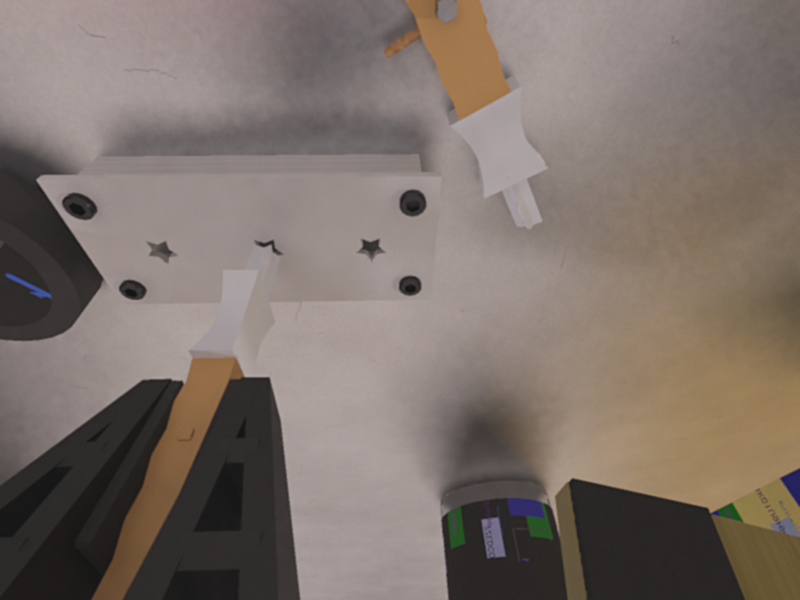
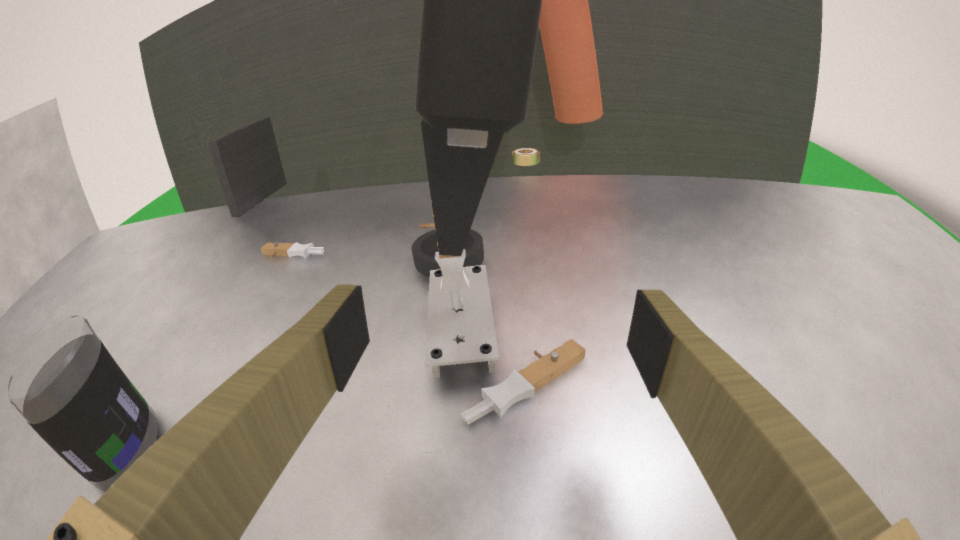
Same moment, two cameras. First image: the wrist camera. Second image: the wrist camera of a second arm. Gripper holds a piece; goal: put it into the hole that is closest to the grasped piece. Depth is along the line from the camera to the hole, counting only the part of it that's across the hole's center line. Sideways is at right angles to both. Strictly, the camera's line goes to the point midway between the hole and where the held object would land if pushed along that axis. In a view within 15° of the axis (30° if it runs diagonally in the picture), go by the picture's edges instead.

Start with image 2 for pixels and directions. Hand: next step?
It's lined up and straight, so slide it straight in.
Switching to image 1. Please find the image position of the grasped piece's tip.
(265, 253)
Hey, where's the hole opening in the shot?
(266, 250)
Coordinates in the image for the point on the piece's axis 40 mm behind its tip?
(210, 419)
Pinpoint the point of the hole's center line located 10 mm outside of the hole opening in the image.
(256, 280)
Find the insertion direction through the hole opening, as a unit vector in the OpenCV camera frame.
[-0.03, -0.71, 0.71]
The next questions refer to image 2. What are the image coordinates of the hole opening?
(458, 308)
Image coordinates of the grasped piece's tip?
(457, 306)
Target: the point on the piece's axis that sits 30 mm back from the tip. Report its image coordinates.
(450, 258)
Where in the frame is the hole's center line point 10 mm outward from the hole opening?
(455, 293)
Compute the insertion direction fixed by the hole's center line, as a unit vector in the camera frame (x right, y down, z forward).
[0.08, 0.83, 0.55]
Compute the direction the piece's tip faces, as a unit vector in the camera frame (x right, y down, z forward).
[0.08, 0.83, 0.55]
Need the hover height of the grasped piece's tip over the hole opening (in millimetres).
1 mm
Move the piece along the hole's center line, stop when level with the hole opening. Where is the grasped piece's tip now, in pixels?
(458, 308)
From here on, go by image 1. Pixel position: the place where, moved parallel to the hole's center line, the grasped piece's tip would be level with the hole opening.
(266, 250)
